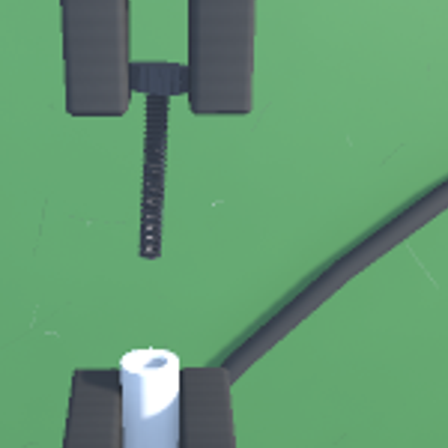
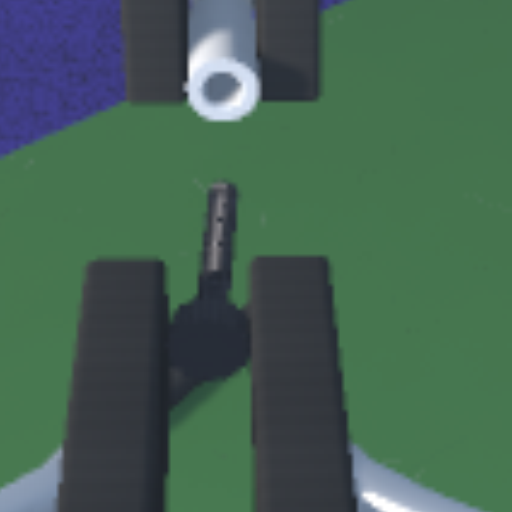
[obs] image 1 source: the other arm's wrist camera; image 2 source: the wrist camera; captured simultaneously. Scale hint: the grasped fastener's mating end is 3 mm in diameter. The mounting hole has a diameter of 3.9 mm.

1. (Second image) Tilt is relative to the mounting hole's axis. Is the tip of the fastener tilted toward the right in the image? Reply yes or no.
yes

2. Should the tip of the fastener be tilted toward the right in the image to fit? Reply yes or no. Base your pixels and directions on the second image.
no

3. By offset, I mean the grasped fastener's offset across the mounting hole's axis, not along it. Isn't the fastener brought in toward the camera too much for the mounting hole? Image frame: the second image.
No

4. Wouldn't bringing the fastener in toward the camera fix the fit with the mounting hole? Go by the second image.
Yes
